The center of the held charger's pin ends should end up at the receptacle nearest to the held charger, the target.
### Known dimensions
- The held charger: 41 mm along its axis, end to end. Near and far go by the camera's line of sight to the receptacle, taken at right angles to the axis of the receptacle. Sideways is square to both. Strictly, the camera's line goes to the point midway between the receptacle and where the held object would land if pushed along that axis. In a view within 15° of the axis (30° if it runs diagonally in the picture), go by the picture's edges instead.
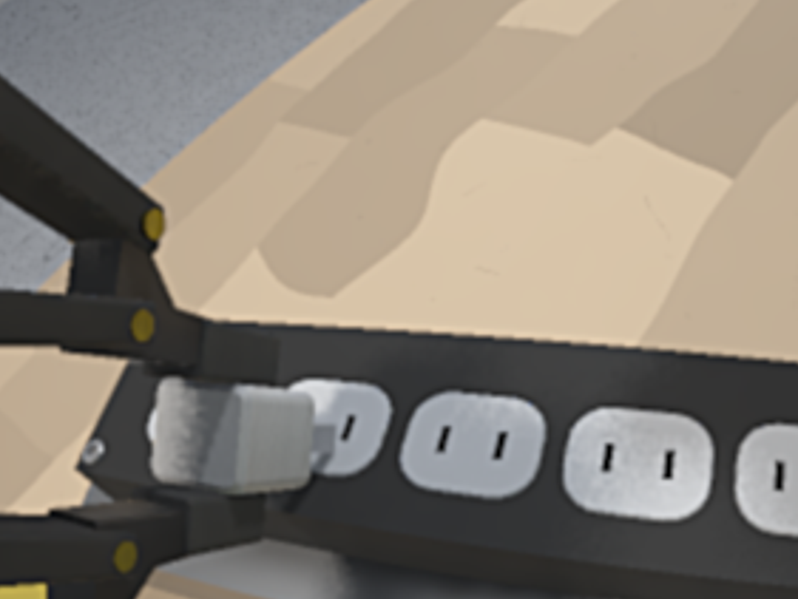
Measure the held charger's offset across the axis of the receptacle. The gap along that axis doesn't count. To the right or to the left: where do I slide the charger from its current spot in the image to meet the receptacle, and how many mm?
To the right, 4.0 mm

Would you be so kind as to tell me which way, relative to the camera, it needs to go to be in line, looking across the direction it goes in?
Away from the camera

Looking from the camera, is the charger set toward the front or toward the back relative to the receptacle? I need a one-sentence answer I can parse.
It is set toward the front.

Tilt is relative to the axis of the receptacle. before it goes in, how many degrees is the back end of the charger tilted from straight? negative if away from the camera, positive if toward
+19.4°

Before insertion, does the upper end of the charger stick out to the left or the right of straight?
left

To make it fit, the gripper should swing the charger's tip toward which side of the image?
Left

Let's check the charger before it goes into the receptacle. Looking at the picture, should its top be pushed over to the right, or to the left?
Right
